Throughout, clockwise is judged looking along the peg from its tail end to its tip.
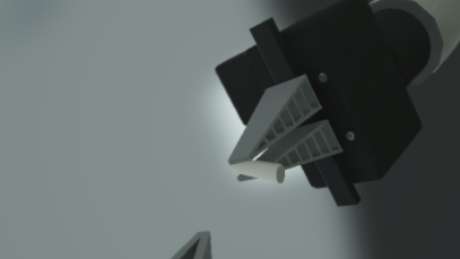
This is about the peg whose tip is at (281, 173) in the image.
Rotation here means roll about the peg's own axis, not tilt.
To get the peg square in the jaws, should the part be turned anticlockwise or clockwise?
clockwise
